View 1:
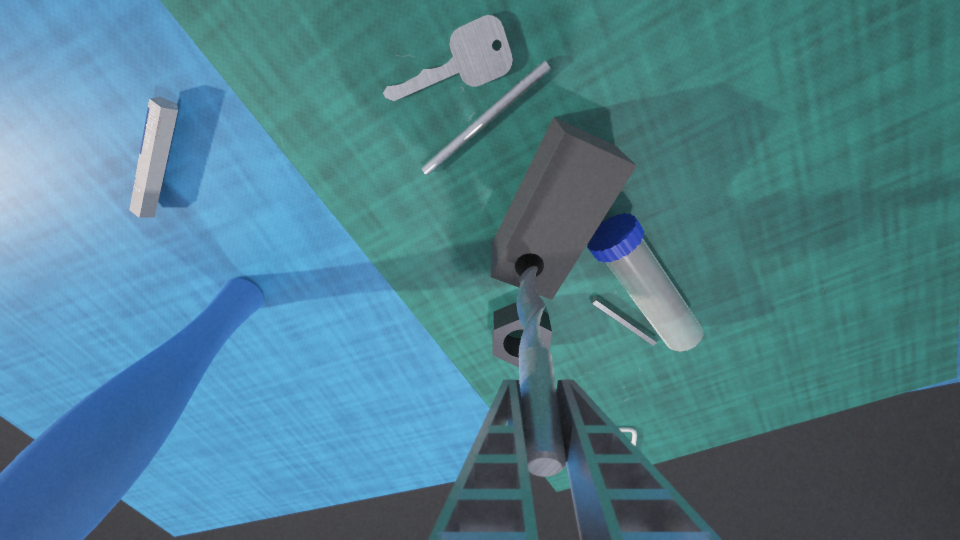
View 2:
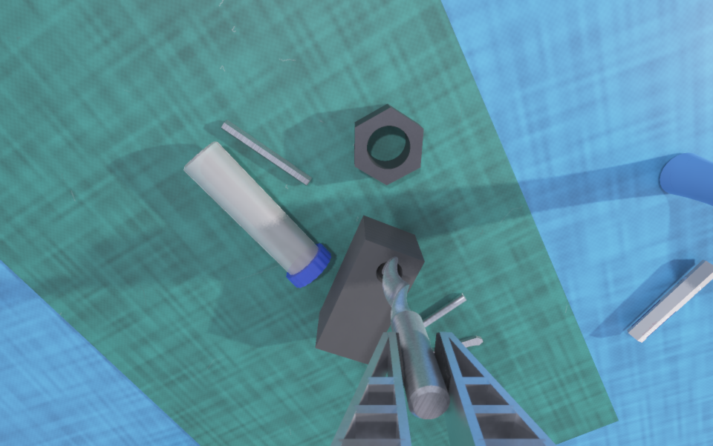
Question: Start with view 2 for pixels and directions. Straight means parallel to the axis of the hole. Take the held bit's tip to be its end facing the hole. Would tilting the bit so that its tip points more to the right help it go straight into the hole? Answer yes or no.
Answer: yes

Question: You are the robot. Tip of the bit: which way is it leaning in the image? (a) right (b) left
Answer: b

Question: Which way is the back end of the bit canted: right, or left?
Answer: It's canted right.

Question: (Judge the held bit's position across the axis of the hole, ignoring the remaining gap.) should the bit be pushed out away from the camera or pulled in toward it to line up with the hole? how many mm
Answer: pushed out away from the camera, 4 mm

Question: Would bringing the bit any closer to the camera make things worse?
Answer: Yes

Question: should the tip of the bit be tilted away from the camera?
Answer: no

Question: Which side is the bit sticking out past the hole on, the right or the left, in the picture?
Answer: right

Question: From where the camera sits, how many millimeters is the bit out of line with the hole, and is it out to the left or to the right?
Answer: 1 mm, to the right

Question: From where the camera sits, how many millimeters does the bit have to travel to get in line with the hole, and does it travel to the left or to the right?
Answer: 1 mm, to the left
